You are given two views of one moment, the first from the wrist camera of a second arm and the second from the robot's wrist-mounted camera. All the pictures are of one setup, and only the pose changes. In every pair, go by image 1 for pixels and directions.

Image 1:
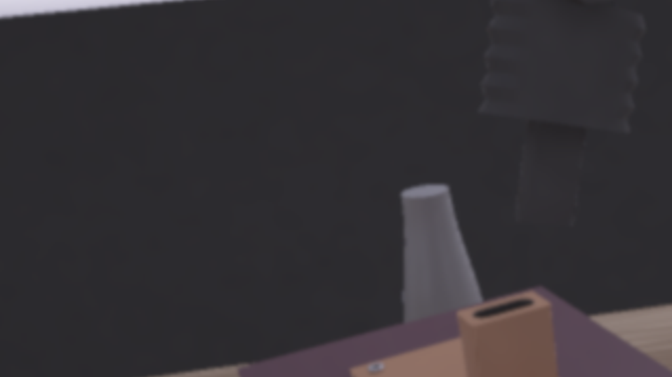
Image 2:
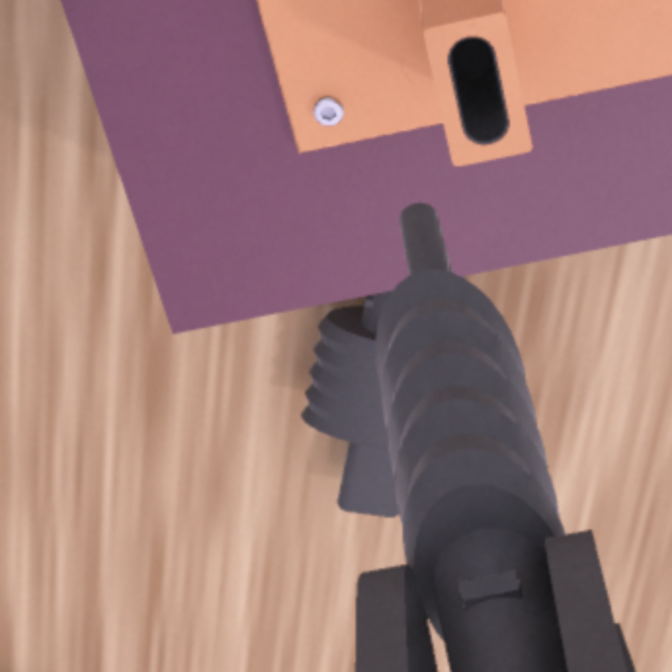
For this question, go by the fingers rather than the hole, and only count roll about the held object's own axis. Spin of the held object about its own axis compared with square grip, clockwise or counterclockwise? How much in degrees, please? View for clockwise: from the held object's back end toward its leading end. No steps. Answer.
0°
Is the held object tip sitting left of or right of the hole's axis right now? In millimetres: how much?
Right, 10 mm

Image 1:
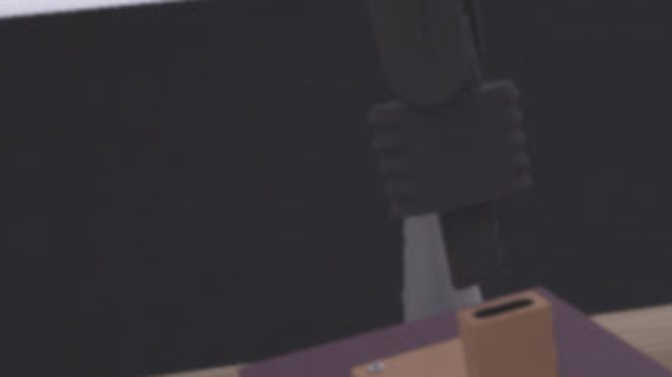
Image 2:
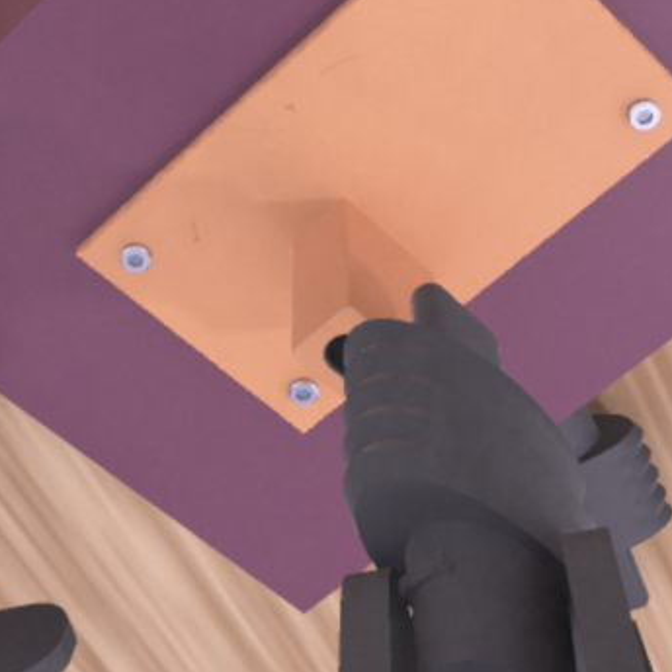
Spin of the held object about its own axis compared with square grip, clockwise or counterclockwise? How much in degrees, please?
Counterclockwise, 30°
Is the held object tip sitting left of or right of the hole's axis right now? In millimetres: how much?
Left, 5 mm

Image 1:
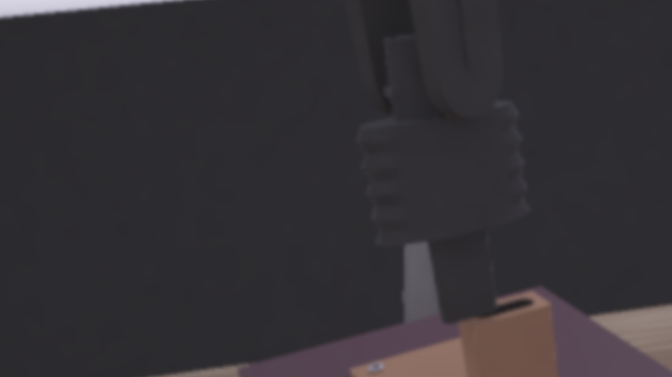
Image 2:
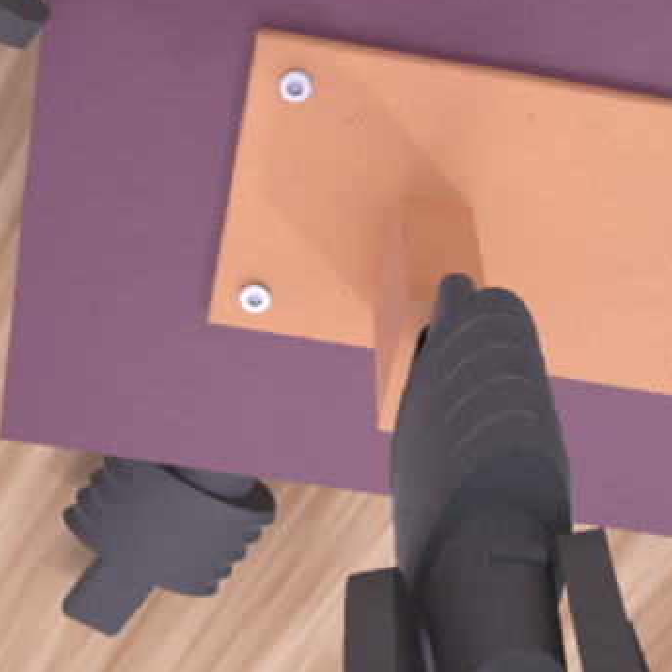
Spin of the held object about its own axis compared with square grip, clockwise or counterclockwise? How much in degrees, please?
Clockwise, 23°
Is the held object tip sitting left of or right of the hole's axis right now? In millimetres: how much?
Left, 7 mm
